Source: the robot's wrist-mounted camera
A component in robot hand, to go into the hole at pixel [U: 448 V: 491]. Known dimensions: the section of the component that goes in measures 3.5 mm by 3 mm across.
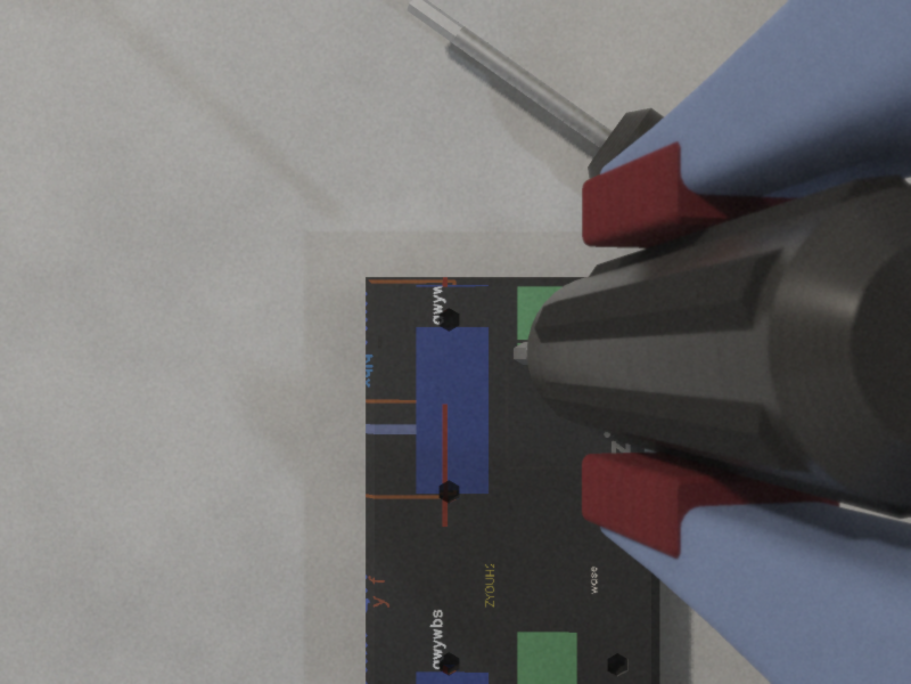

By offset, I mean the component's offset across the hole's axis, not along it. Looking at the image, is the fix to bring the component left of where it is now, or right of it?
The fix is to bring it left.
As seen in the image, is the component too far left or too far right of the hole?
Too far right
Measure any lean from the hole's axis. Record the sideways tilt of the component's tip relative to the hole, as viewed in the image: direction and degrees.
Left, 9°
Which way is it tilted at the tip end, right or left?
left
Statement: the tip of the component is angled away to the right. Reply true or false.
false
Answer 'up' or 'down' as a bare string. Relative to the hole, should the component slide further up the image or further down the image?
down
